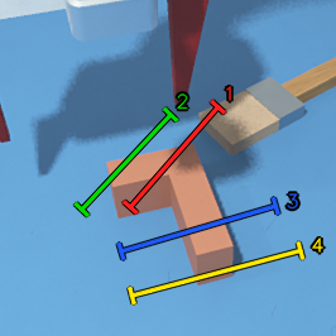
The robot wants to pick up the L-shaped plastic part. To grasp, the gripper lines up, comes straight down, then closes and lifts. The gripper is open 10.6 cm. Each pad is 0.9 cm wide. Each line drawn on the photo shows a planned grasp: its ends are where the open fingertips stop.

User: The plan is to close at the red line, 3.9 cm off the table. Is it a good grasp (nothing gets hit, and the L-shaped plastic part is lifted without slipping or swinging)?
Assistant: No.
